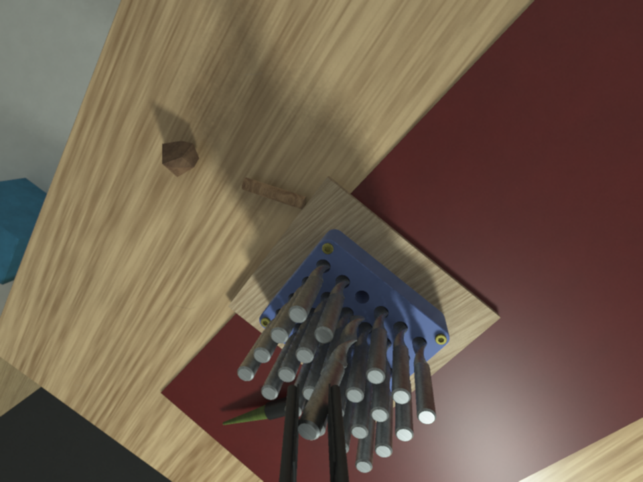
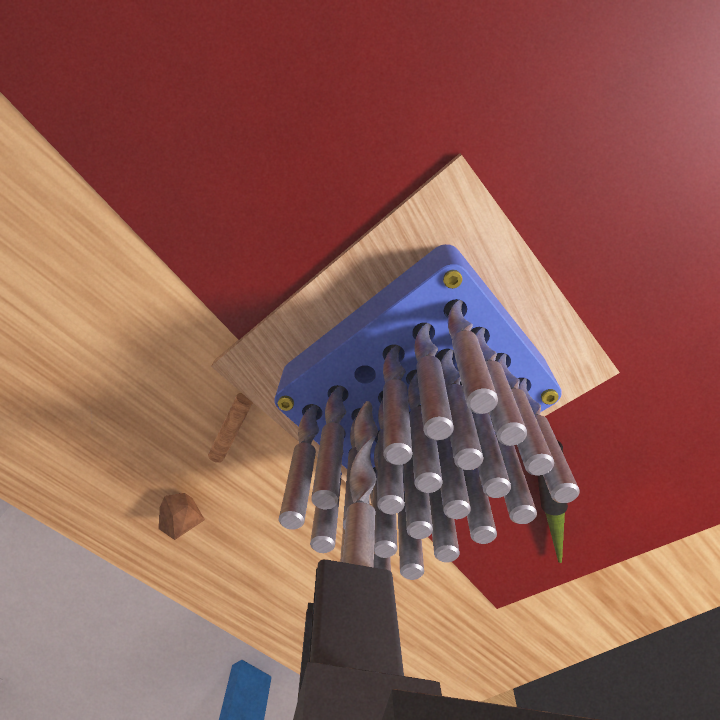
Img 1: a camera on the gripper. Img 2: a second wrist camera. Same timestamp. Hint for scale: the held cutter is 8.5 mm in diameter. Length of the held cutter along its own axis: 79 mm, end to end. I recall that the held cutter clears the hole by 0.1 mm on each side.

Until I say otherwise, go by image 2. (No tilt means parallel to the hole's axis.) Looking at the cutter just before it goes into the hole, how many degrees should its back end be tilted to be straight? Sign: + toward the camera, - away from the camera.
+6°

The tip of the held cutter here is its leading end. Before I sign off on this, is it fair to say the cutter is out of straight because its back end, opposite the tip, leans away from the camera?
Yes

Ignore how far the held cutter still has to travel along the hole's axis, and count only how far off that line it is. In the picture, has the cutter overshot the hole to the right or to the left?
It has overshot to the right.

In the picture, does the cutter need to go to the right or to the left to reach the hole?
It needs to go to the left.

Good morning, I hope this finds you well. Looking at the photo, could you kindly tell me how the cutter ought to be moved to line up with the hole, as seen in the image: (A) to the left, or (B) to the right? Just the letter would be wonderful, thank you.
A
